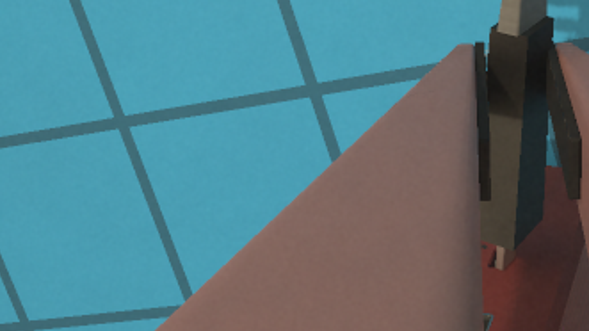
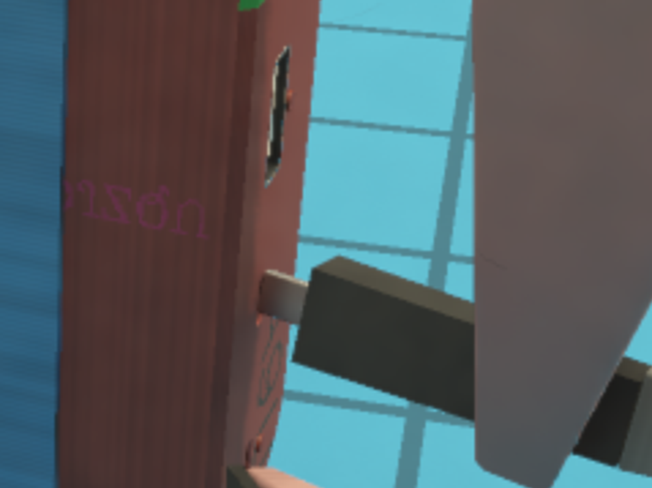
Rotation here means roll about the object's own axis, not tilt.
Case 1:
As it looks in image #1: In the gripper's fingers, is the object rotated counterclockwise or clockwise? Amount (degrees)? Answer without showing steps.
clockwise, 28°

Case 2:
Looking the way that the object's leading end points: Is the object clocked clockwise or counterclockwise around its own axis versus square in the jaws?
clockwise
